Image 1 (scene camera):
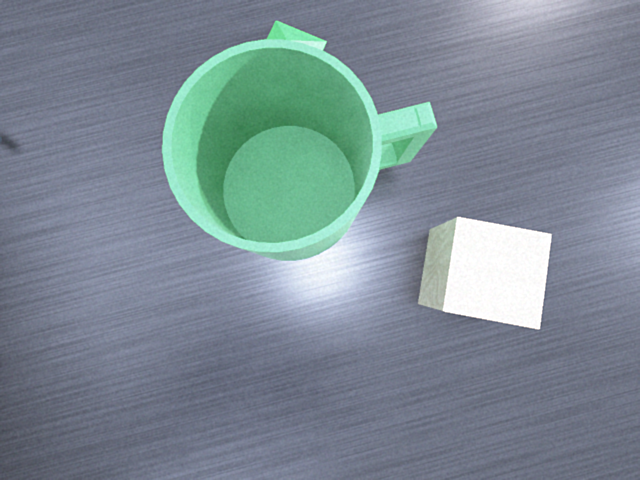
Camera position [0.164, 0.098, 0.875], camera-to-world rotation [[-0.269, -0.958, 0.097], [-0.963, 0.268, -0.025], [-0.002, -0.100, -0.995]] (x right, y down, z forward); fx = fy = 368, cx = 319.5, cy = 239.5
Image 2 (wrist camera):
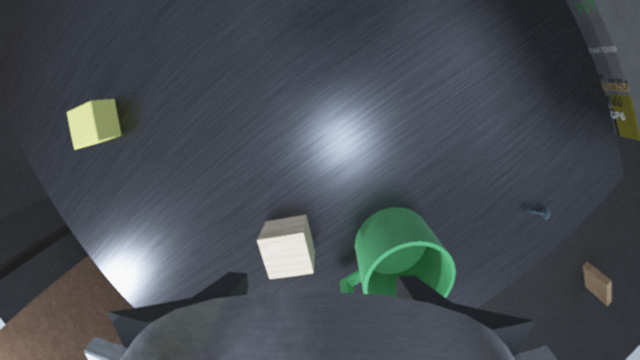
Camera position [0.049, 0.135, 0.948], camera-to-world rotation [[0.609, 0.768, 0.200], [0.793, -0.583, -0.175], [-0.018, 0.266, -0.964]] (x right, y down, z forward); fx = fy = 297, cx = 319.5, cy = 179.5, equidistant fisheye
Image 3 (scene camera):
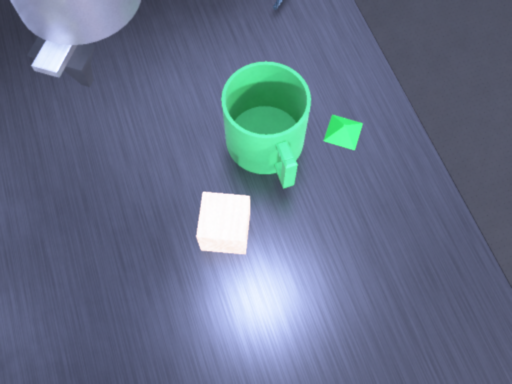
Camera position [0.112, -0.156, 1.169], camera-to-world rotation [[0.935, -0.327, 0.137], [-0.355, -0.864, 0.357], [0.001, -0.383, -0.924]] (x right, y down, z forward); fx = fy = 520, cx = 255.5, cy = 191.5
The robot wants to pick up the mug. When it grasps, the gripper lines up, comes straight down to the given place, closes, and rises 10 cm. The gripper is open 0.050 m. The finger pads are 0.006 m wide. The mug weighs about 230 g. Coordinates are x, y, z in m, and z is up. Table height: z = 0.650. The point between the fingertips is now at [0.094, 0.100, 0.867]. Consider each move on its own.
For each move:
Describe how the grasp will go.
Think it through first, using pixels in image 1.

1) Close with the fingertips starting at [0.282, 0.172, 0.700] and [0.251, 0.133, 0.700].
Open fingertips: [113, 87] and [204, 124]
Their height above the table: 0.050 m
Way in: a finger hits the mug at [191, 90].
Answer: A finger hits the mug on the way in.

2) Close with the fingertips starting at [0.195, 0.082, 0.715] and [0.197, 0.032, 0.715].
Open fingertips: [336, 198] and [442, 165]
Their height above the table: 0.065 m
Way in: clear.
The fingers overlap it by 0.018 m from their tips.
Width at the pads: 0.003 m
Once gripped, the pads press on it head-on.
Weight: about 230 g
Center of mass: [294, 173], 0.037 m horizontally from the middle of where it's gripped
The pads can hold that.
Answer: It's held firmly, and lifts cleanly.
